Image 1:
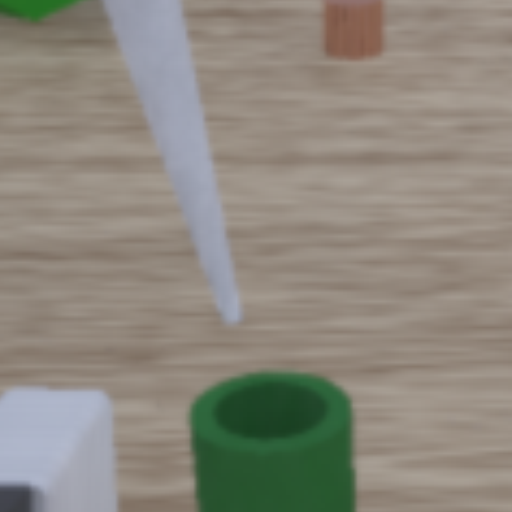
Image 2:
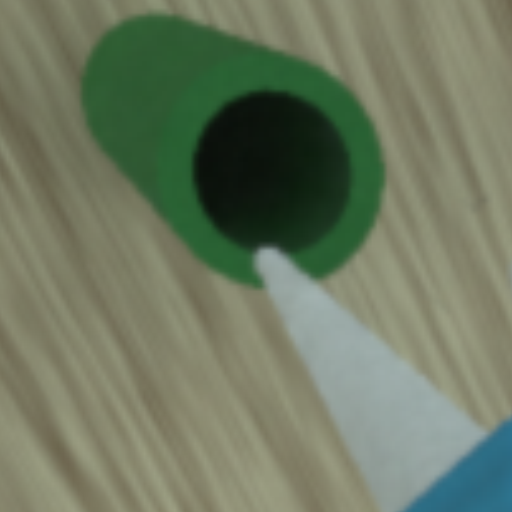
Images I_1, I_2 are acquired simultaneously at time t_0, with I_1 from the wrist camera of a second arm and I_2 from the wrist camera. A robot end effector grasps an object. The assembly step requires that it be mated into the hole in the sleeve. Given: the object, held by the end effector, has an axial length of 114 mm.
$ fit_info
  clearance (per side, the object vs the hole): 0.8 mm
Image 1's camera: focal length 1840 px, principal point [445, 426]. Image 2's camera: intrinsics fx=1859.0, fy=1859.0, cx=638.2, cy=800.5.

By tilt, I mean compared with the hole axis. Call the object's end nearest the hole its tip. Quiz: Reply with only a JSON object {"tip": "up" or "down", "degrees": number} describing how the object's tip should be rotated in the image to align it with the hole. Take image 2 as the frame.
{"tip": "down", "degrees": 10}
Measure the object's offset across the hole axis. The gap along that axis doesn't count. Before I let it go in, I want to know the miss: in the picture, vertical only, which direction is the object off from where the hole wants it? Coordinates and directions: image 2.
Down
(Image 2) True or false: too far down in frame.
True
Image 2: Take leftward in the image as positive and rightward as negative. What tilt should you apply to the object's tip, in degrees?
-4°
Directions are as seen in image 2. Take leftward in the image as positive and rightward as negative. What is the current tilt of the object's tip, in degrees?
4°
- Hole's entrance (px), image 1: [270, 410]
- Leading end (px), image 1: [232, 318]
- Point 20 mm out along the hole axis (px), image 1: [258, 218]
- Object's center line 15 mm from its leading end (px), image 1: [191, 175]
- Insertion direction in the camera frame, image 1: [0.01, 0.86, 0.51]
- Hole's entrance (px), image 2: [273, 174]
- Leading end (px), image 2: [268, 261]
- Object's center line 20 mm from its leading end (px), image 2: [356, 373]
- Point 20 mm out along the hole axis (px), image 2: [330, 213]
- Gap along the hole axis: 0.80 cm
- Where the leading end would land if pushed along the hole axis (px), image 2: [249, 243]
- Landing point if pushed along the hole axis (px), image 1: [237, 392]
